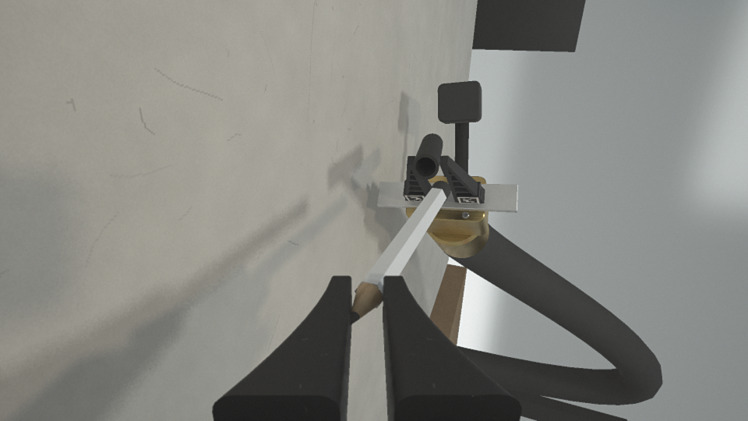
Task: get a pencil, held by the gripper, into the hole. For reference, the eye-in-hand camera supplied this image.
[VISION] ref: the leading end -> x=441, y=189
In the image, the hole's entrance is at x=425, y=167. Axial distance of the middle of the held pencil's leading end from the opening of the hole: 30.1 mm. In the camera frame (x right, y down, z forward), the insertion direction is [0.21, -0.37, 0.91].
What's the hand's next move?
Swing the pencil's back end 10° right and 2° to the near side, pivoting on its leading end. Move the pencil 11 mm left and 1 mm to the near side. Then guide it straight in.
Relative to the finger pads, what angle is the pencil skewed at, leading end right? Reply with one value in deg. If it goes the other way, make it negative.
22
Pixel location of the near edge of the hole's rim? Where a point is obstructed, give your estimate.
x=427, y=157
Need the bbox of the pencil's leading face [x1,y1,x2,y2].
[434, 181, 449, 196]
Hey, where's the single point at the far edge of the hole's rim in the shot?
x=423, y=176
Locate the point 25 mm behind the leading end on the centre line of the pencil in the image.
x=429, y=207
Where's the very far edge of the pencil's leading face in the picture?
x=440, y=196
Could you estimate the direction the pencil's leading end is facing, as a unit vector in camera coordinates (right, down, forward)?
[0.38, -0.36, 0.85]
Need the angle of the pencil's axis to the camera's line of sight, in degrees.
23
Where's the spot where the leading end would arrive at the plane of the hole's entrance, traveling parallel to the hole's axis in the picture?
x=443, y=172
